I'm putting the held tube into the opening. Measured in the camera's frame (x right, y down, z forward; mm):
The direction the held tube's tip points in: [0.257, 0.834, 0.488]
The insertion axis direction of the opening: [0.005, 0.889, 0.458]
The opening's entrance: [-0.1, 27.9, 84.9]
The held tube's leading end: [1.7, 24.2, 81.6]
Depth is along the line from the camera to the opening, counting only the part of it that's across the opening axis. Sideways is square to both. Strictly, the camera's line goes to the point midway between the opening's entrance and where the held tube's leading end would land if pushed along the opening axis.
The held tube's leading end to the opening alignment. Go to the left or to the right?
left

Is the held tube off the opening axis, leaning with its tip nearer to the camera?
no

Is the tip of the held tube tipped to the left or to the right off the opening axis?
right

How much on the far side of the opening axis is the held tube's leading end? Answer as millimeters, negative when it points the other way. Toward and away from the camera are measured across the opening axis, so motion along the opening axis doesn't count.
-1
